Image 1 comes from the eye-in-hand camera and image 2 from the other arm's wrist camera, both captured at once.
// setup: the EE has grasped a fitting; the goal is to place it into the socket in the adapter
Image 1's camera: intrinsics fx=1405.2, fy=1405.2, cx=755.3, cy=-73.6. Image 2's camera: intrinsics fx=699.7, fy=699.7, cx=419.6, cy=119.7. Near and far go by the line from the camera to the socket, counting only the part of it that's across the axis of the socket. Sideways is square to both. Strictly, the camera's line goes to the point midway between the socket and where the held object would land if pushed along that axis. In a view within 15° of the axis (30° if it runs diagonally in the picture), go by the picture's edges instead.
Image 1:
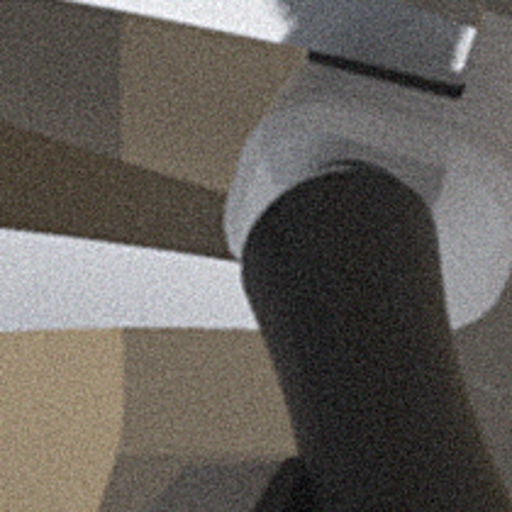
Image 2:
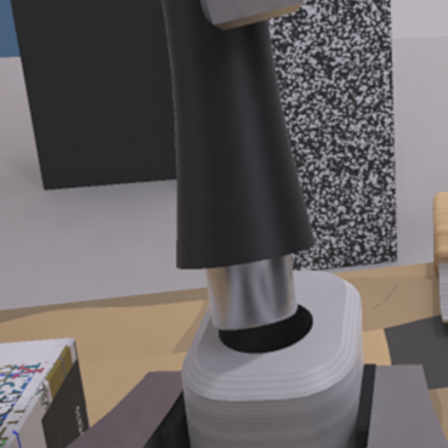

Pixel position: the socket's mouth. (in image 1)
[352, 215]
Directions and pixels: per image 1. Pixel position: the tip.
[331, 214]
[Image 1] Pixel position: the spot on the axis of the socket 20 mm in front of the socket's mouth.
[295, 341]
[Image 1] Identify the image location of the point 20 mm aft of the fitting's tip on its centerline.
[361, 334]
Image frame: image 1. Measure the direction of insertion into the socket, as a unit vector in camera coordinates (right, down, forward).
[-0.05, -0.31, 0.95]
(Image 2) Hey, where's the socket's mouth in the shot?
[266, 325]
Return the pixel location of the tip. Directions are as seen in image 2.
[255, 317]
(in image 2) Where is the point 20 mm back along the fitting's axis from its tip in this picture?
[235, 155]
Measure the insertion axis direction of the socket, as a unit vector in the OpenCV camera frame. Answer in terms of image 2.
[0.01, 0.96, 0.29]
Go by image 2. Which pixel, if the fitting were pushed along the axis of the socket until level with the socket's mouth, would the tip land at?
[257, 333]
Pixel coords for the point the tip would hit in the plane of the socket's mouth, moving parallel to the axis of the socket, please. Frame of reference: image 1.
[336, 202]
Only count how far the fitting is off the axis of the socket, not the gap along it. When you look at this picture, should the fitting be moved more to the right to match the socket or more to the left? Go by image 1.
right
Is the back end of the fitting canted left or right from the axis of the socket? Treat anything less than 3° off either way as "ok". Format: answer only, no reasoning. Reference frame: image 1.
right
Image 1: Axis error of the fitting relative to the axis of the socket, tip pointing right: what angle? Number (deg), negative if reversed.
-18.1
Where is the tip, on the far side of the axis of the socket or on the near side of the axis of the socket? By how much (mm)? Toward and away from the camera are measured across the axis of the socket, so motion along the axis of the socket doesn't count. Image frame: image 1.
1 mm to the near side
